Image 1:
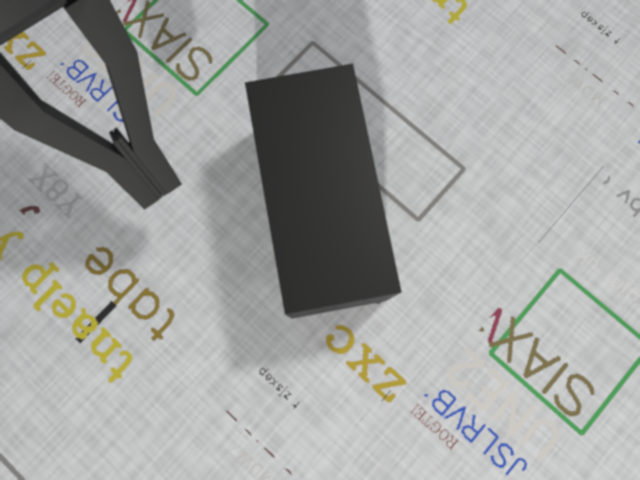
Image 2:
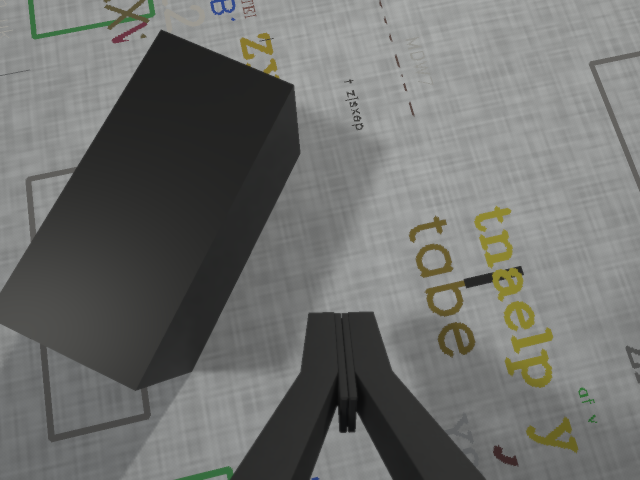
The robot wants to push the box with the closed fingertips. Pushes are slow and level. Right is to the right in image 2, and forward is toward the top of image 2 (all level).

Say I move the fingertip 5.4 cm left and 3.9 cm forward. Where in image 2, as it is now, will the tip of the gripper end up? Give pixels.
(184, 214)

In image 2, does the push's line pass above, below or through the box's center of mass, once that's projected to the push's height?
Through it

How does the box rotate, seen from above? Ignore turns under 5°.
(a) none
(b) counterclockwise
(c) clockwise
a

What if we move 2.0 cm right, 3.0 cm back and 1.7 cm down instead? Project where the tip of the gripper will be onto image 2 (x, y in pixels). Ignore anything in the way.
(395, 413)
